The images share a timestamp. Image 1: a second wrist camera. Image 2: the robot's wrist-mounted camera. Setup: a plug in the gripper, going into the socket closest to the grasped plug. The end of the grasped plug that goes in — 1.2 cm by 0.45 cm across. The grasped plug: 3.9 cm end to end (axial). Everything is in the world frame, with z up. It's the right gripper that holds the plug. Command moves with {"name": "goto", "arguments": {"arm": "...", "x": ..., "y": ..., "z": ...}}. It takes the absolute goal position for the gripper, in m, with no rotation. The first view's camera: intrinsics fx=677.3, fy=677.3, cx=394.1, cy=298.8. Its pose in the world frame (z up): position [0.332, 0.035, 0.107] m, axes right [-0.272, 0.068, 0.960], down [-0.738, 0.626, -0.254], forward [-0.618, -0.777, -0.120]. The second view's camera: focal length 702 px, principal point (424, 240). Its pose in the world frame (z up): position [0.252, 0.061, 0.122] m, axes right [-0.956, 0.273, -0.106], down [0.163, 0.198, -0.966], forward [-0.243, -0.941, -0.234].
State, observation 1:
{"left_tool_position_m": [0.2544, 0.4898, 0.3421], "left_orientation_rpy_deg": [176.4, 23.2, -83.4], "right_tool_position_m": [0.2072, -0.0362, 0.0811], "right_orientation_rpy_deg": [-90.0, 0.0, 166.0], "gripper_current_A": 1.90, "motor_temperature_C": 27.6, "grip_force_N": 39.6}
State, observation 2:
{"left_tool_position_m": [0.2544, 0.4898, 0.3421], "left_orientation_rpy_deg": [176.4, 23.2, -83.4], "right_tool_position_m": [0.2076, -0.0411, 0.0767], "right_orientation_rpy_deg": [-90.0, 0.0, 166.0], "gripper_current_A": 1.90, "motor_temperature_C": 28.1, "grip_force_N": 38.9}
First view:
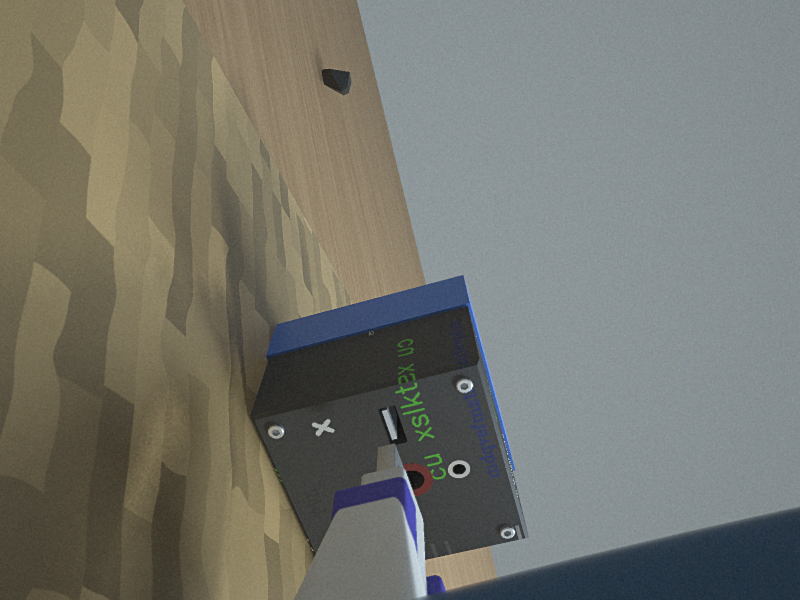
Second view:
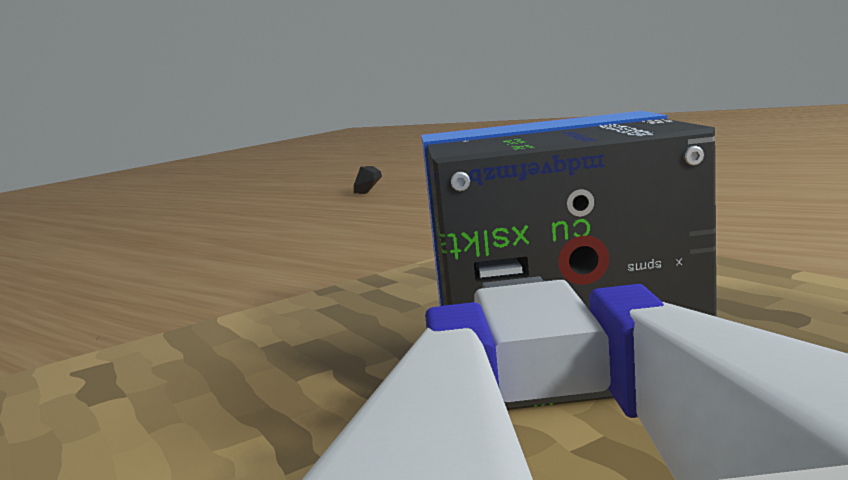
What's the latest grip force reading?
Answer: 38.9 N

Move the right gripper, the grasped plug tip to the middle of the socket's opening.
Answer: {"name": "goto", "arguments": {"arm": "right", "x": 0.2039, "y": -0.0561, "z": 0.0766}}
